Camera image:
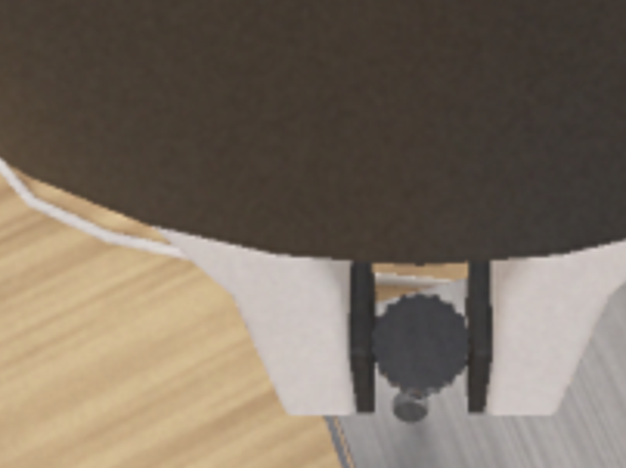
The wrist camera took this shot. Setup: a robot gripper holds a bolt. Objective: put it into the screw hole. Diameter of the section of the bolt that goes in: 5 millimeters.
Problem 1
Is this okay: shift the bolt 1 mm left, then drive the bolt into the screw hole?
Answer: No. Swing the bolt's top 19 degrees away from the camera, pivoting on its lower end. Then make that move, and guide it straight in.

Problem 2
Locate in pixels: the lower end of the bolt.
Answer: (418, 383)

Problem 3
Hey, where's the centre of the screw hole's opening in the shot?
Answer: (410, 405)

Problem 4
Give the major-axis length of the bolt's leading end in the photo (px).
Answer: 31 px

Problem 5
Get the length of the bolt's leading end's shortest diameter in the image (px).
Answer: 31 px

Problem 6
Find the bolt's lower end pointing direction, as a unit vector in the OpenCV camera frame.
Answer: [-0.01, 0.07, 1.00]

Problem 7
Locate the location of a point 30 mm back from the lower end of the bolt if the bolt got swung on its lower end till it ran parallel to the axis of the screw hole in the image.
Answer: (424, 274)

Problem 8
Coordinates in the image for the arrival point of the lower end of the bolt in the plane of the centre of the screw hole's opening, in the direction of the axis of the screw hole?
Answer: (417, 404)
